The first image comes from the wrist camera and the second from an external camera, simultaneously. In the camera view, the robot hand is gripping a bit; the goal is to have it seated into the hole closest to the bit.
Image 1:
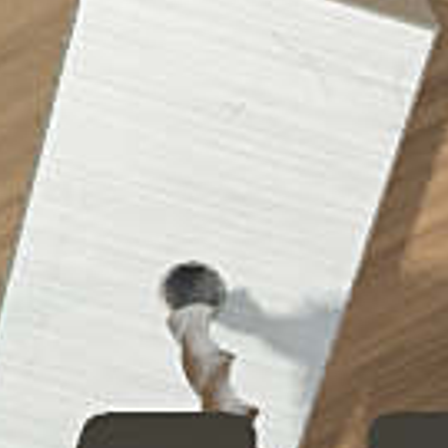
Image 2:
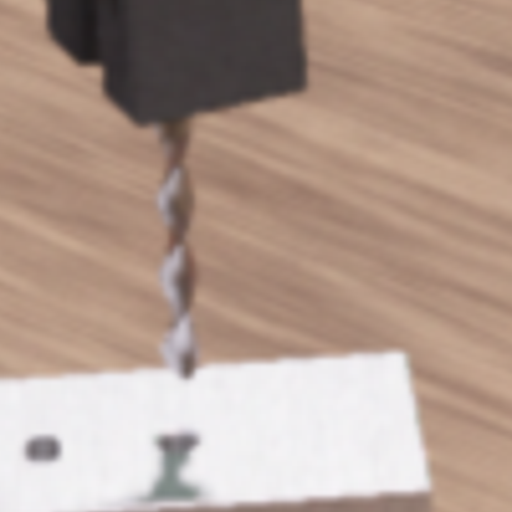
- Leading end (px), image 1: x=190, y=316
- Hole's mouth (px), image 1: x=192, y=293
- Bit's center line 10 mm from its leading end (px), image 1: x=209, y=364
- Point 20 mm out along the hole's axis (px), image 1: x=193, y=383
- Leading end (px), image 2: x=181, y=372
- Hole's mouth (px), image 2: x=177, y=439
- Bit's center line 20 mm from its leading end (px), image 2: x=175, y=224
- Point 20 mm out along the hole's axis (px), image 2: x=166, y=279
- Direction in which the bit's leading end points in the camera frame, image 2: [0.07, 0.86, 0.50]
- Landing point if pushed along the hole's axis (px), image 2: x=185, y=437
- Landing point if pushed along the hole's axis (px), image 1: x=190, y=282
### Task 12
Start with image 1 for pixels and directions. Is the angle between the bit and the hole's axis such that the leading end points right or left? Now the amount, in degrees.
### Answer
8 degrees left
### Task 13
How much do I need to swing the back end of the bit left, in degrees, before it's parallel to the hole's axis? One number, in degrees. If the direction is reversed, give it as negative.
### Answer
8
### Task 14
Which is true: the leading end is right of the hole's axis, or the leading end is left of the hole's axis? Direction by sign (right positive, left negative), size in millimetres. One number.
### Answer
0
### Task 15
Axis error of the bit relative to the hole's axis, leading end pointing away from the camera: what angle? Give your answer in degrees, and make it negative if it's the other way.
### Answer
-1
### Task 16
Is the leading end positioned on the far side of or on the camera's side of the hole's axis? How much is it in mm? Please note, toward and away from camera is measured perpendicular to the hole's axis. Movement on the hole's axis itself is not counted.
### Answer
1 mm to the camera's side
